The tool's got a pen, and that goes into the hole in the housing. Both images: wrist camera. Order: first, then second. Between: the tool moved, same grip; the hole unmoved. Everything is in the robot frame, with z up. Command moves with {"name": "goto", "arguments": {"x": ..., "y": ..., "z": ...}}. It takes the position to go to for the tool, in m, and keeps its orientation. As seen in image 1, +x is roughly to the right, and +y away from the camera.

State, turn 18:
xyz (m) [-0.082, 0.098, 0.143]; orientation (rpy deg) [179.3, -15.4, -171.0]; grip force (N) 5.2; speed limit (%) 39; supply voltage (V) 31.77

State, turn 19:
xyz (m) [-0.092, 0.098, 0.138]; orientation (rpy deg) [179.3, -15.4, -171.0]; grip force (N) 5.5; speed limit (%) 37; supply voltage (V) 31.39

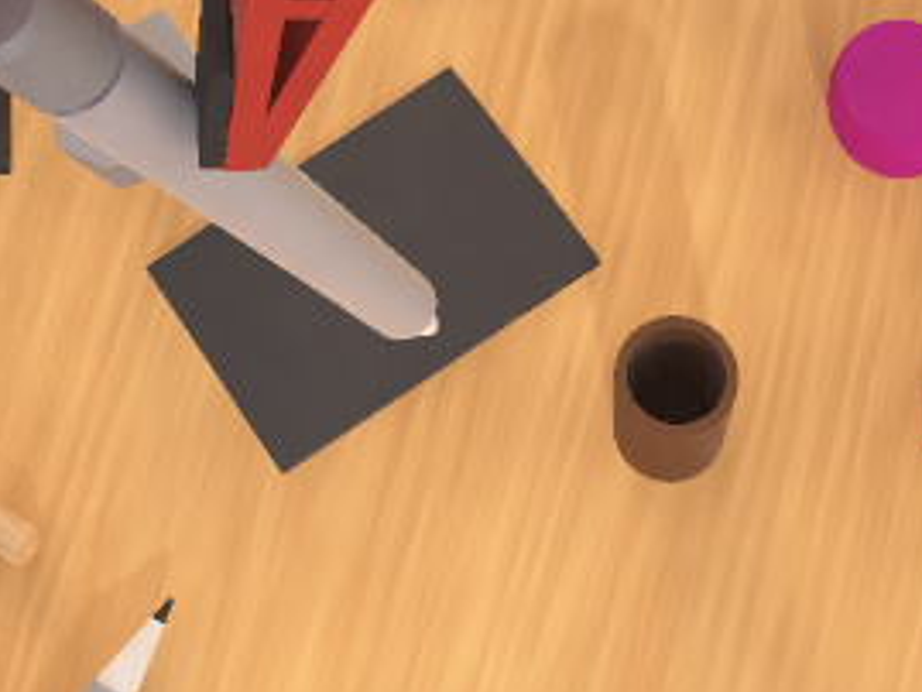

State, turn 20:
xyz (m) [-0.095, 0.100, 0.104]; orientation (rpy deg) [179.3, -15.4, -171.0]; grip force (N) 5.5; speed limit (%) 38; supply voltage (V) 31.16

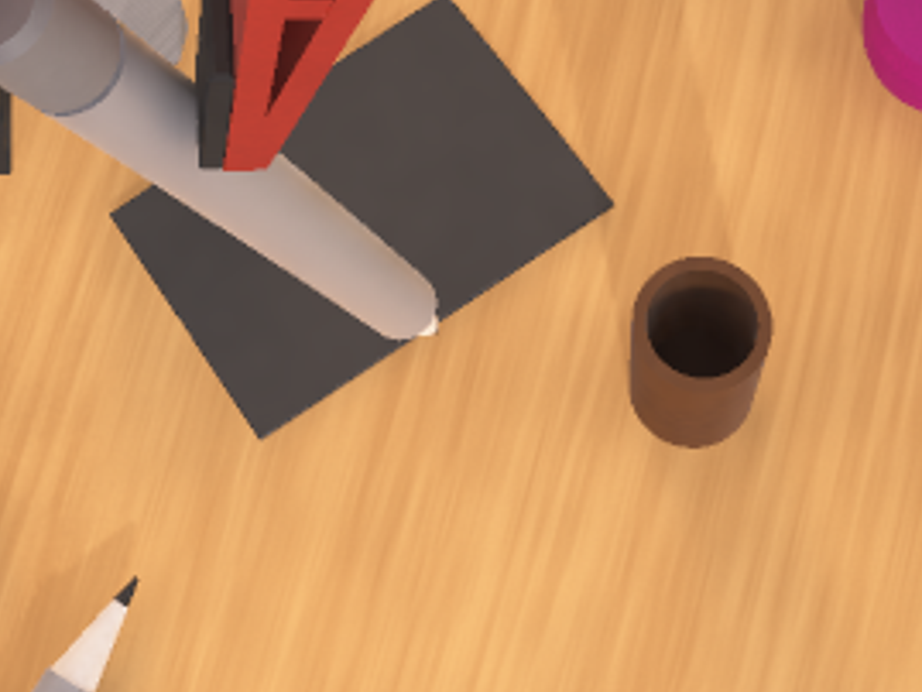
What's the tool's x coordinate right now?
-0.095 m
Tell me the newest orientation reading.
[179.3, -15.4, -171.0]
